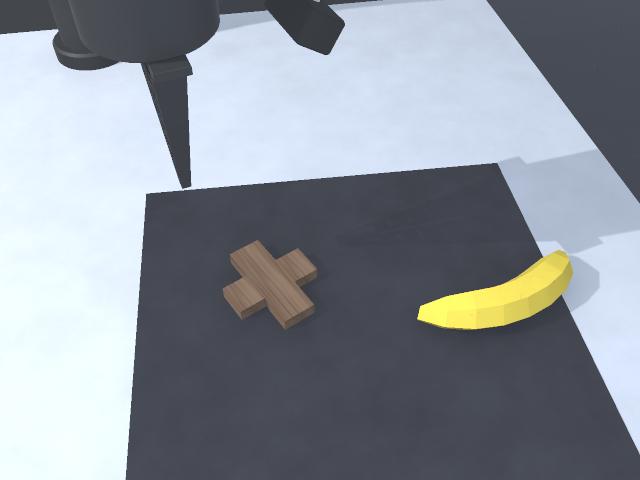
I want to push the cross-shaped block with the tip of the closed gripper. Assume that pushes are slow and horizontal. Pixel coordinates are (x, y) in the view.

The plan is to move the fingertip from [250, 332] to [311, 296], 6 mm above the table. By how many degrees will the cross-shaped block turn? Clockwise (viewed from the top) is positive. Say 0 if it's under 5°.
-39
